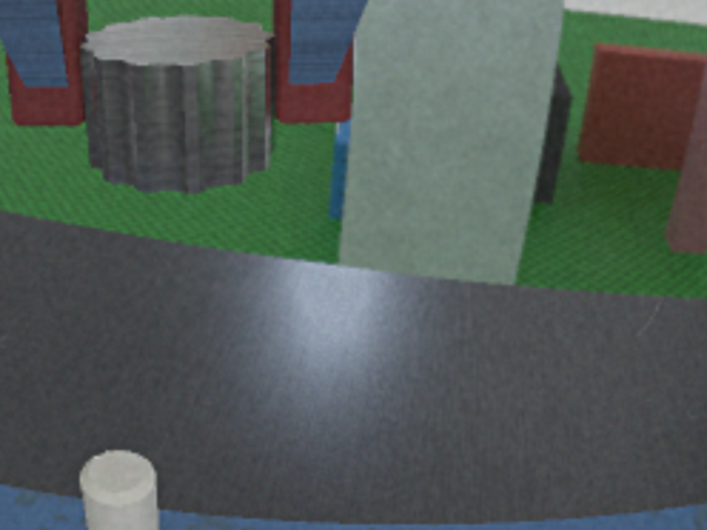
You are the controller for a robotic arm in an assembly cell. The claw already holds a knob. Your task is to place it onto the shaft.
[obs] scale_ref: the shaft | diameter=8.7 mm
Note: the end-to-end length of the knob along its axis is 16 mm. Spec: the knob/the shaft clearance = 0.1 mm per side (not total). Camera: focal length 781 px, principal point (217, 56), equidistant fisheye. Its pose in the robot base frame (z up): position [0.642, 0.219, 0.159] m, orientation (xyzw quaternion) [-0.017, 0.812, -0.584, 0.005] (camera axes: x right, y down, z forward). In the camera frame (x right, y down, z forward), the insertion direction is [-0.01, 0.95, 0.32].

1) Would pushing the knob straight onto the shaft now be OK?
Not yet. Swing the knob's upper end 2.6 degrees toward the viewer, pivoting on its lower end. Move the knob 9.6 mm to the left and 35.0 mm toward the viewer. Then slide it straight on.
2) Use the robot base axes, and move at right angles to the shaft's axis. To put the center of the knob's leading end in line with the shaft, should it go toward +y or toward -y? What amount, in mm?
+y, 36.0 mm
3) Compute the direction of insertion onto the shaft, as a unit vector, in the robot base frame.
[0.00, 0.00, -1.00]
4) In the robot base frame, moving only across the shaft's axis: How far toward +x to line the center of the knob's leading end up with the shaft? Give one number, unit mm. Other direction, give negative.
5.0
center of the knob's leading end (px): (181, 153)
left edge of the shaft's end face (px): (88, 471)
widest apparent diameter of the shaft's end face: 57 px
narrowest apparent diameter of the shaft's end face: 41 px
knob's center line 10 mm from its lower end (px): (178, 84)
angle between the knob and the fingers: 0.0 degrees
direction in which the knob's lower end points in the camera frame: [0.02, 0.96, 0.28]
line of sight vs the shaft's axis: 41.2 degrees
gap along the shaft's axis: 24.1 mm
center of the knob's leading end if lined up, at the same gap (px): (102, 310)
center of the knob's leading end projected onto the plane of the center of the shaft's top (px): (182, 295)
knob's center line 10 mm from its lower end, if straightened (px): (180, 85)
